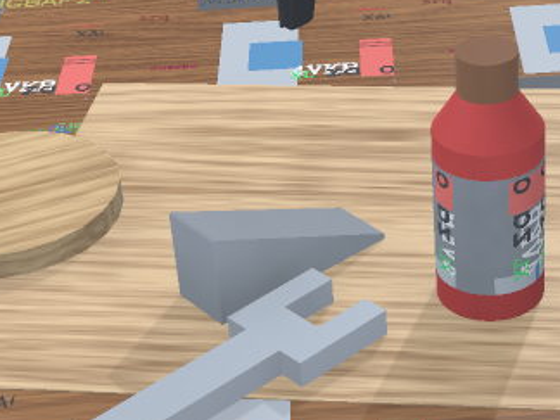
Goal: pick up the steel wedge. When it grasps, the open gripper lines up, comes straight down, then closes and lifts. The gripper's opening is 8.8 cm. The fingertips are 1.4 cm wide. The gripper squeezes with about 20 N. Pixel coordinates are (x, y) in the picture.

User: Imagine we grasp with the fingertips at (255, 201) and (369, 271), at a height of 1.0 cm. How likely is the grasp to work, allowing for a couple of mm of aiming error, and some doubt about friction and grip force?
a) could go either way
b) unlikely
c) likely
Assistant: a
